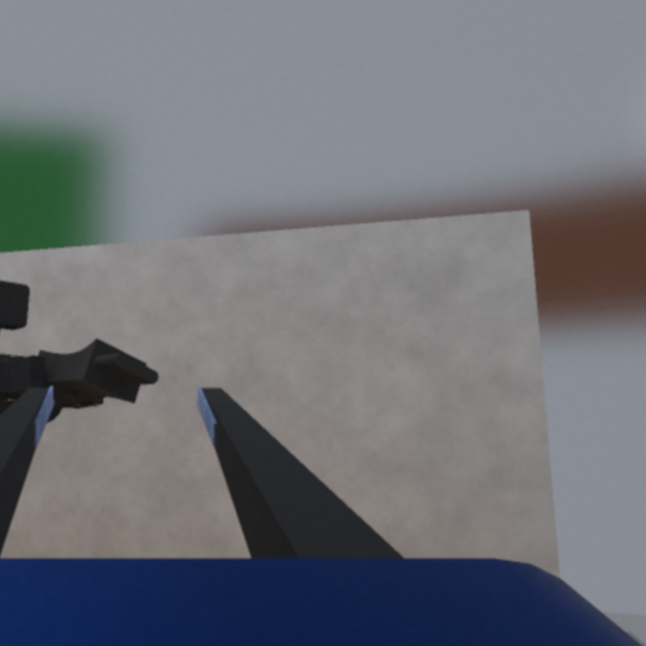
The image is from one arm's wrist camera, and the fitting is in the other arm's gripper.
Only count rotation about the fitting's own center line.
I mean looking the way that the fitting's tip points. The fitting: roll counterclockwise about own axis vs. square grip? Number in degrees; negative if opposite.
+17
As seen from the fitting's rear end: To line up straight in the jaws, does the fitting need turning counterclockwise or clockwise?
Clockwise
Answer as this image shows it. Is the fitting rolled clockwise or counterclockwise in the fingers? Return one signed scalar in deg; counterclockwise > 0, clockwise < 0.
-17
